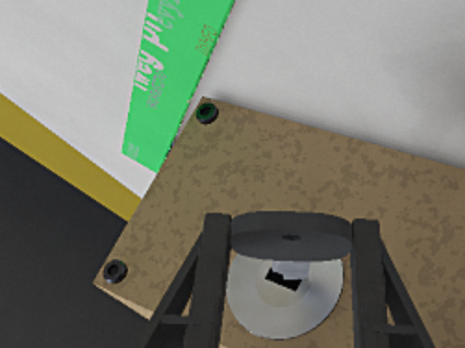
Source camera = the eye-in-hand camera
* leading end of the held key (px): (289, 274)
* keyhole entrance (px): (283, 279)
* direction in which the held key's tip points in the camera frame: [0.02, 0.28, 0.96]
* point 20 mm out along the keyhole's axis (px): (257, 249)
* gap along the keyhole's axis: 0.004 m
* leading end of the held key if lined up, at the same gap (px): (278, 274)
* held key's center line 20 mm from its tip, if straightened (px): (263, 242)
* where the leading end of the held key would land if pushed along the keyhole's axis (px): (293, 279)

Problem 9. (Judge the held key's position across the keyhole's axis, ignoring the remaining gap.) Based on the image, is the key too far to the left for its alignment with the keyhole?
No

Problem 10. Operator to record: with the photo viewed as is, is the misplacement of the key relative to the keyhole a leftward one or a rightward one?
Rightward

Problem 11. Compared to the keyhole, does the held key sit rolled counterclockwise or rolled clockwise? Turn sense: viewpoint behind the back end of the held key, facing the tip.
counterclockwise

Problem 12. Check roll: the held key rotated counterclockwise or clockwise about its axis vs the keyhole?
counterclockwise

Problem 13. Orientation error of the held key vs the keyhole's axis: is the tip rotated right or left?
left

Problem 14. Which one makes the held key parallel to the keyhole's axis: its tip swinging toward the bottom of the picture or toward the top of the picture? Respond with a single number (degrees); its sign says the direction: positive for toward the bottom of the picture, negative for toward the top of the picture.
9

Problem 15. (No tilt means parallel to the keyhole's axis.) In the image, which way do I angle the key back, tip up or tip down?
Tip down
